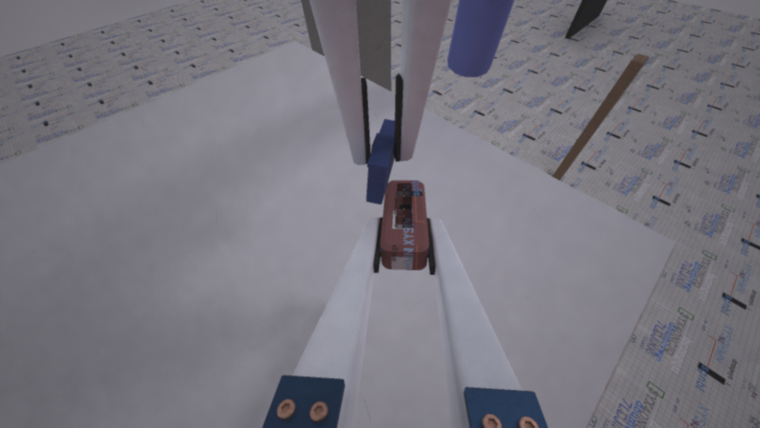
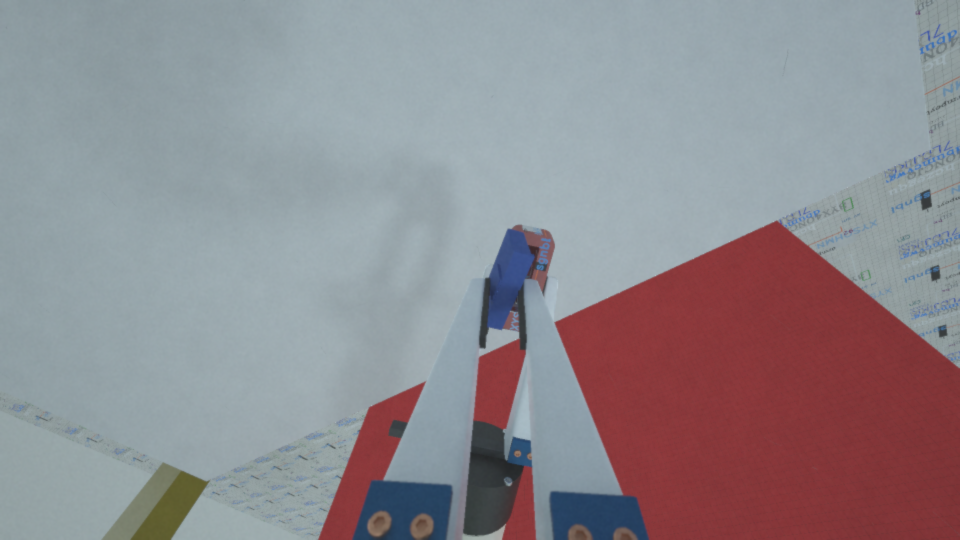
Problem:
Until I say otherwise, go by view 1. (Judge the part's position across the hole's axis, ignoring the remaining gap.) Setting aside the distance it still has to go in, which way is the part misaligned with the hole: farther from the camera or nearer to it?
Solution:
Farther
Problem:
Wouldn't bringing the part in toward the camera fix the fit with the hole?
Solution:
Yes
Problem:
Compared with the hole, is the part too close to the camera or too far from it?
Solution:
Too far
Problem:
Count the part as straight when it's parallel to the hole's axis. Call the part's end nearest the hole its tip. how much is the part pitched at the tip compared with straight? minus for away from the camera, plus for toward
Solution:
-8°
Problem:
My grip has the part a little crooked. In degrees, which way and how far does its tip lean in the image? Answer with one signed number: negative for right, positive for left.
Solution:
8°
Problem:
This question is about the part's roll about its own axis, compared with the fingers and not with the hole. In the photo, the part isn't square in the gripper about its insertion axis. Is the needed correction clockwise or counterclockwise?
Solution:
Counterclockwise
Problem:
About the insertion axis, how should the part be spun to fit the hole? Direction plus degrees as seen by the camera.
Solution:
CCW 7°
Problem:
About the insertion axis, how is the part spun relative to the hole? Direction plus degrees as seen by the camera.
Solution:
CW 7°
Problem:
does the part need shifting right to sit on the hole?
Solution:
yes
